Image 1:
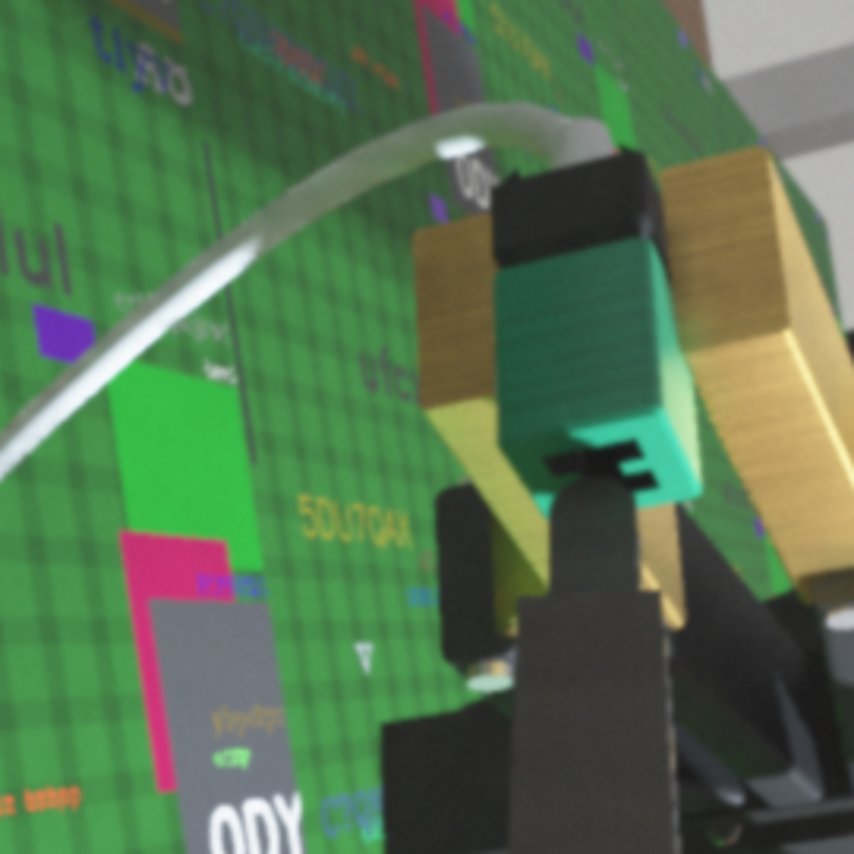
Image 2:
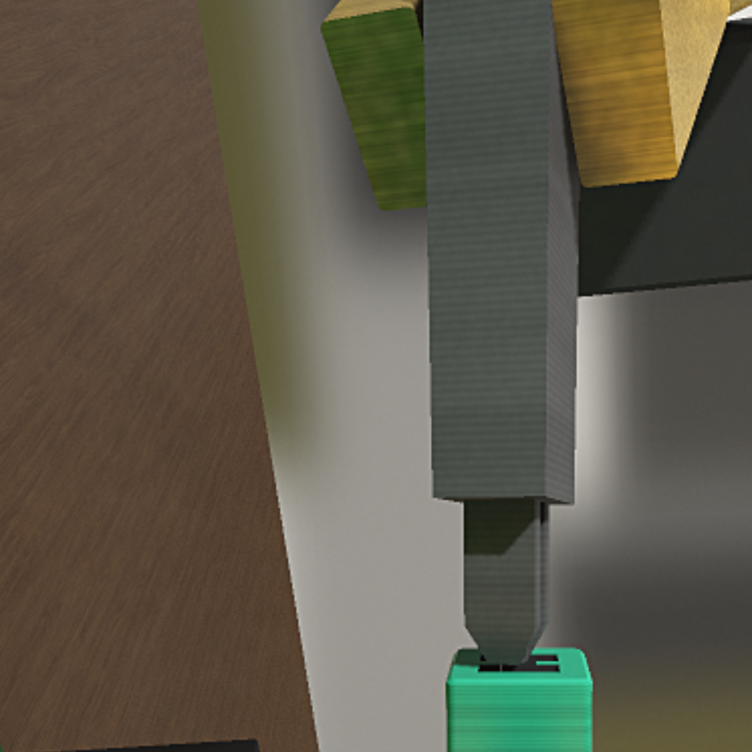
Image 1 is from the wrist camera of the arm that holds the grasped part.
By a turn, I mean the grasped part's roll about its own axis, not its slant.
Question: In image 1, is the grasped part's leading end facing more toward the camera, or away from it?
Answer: Away
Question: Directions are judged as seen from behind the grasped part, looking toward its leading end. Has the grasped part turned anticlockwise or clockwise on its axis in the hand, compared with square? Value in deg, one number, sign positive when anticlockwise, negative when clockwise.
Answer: 4
